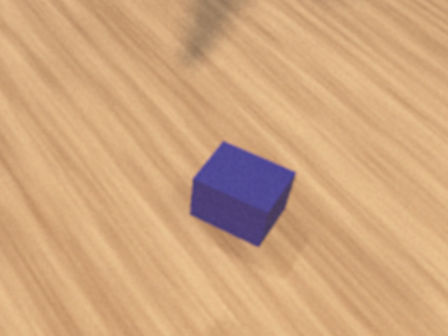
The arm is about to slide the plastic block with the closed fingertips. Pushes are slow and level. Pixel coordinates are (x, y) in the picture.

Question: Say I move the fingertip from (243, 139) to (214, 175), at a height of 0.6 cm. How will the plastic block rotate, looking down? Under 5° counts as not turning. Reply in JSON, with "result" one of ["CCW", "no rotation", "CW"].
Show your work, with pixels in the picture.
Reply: In the picture, it goes mostly down.
The center of mass is at (241, 194). Projected to the push's height, it's at (240, 198).
The push's line passes left of the center of mass.
Pushing down, left of the center of mass, turns it counterclockwise.
Answer: {"result": "CCW"}
